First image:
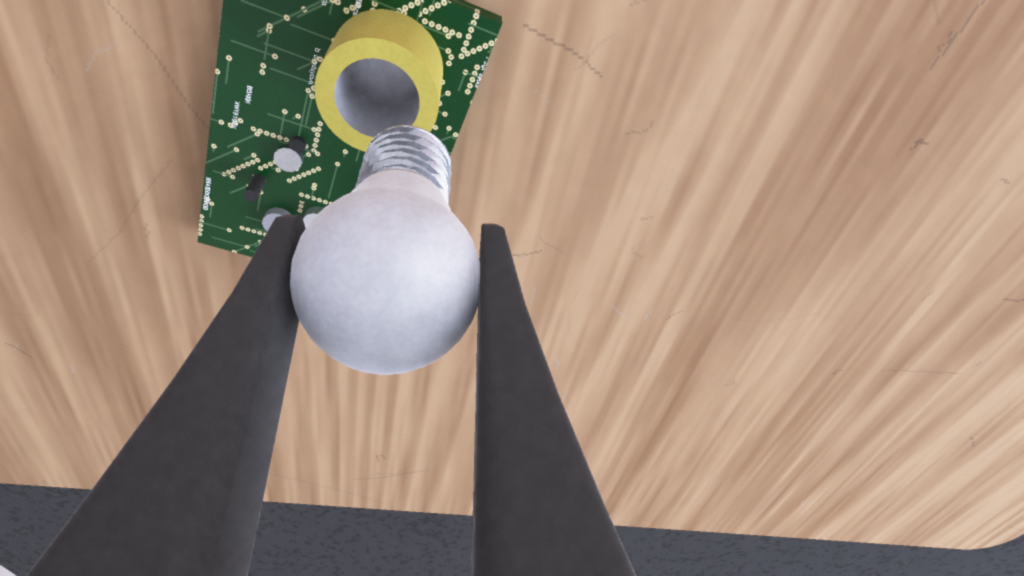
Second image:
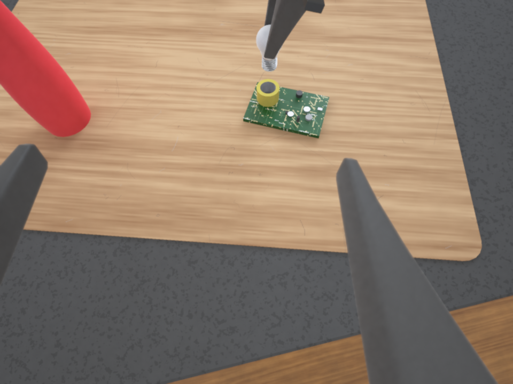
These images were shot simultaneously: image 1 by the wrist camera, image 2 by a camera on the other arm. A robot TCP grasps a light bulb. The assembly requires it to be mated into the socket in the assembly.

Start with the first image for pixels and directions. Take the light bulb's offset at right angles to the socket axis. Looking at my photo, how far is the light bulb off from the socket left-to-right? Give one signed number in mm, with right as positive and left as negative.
+7 mm
